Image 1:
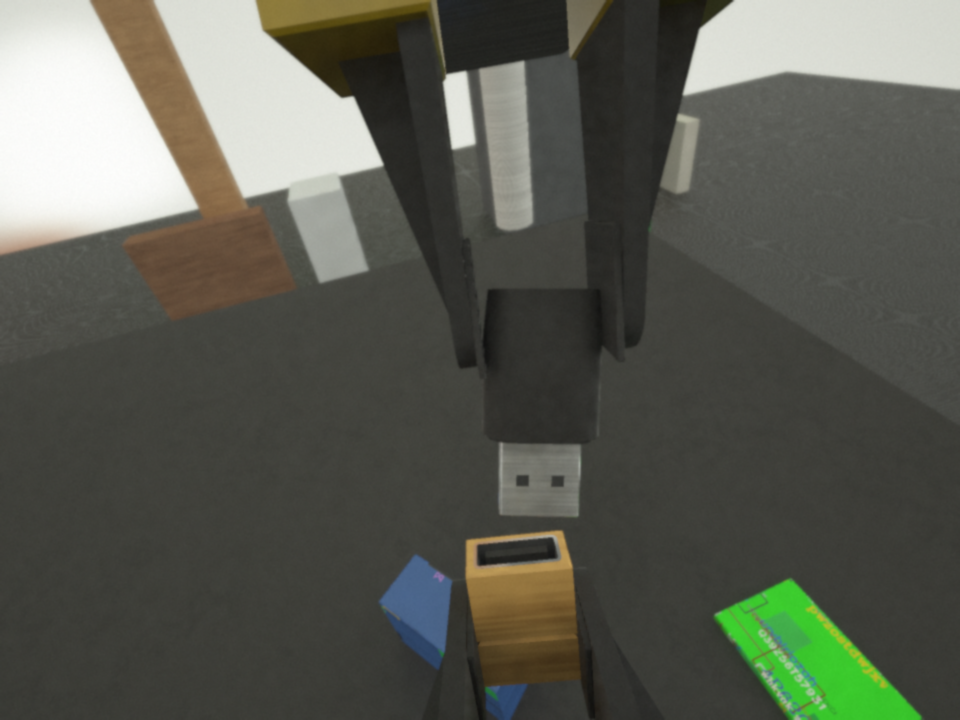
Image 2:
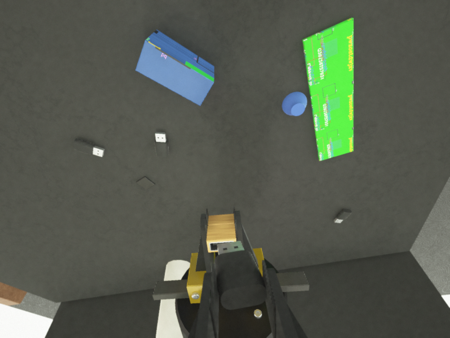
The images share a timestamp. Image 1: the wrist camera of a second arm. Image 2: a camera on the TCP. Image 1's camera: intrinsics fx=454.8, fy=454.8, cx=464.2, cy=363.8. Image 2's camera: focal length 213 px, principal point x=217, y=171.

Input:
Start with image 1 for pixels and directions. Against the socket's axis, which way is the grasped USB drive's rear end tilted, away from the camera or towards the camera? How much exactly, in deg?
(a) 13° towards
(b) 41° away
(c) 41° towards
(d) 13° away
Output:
d
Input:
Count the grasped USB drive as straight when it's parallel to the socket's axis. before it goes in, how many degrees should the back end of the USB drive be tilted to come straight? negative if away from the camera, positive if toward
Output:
+13°
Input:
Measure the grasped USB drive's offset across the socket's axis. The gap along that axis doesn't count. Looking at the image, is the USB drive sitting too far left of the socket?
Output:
No
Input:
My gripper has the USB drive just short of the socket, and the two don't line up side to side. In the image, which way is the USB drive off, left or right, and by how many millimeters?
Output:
Right, 4.0 mm
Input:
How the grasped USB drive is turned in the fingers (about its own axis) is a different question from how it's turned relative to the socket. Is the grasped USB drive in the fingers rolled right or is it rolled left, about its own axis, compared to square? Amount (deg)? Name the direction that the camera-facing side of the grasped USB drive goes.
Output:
1° right
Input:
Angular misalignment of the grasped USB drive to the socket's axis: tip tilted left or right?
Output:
Left
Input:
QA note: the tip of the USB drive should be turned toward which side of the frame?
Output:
Right
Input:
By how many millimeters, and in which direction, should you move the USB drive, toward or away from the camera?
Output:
3.6 mm toward the camera
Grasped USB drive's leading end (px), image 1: x=537, y=510
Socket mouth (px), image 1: x=516, y=551
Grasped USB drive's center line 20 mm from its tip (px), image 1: x=540, y=385
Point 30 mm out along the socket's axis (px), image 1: x=493, y=369
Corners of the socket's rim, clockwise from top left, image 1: x=476, y=544, x=553, y=536, x=558, y=559, x=476, y=566
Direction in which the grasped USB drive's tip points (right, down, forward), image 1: [0.00, 0.99, 0.12]
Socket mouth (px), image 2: x=221, y=246
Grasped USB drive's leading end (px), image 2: x=229, y=246
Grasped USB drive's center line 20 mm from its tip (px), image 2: x=236, y=271
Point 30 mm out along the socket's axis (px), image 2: x=222, y=299
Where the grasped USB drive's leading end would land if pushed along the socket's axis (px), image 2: x=229, y=240
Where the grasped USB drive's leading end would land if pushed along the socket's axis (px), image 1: x=539, y=533
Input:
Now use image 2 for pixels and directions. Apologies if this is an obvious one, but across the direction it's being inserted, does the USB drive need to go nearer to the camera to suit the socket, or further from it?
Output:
further
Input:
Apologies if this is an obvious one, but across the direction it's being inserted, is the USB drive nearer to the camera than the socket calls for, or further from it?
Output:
nearer
